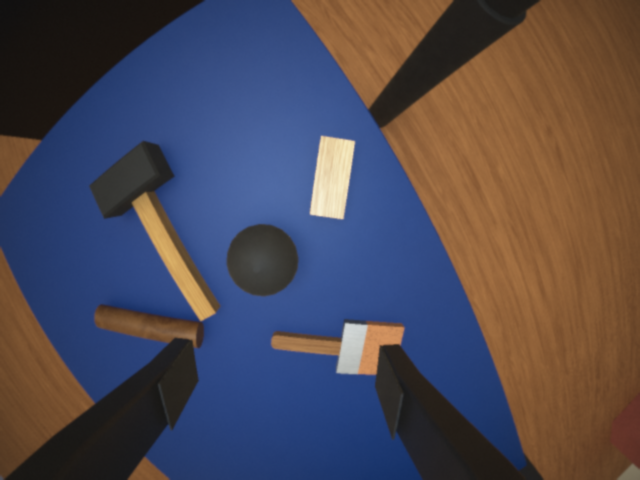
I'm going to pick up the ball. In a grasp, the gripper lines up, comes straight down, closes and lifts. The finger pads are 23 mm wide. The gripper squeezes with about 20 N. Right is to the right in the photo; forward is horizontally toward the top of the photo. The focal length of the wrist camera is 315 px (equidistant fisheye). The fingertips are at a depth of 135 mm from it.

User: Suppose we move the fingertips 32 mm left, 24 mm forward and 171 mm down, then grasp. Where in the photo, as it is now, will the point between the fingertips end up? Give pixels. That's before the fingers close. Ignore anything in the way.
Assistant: (264, 247)

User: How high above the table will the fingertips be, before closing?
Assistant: 41 mm

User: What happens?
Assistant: It's held firmly, and lifts cleanly.

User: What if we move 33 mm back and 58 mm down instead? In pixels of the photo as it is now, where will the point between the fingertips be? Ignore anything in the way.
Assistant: (292, 362)

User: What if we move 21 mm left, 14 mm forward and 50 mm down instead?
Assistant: (255, 301)

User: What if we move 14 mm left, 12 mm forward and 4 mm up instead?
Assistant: (249, 347)

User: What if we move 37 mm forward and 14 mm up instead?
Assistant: (277, 302)
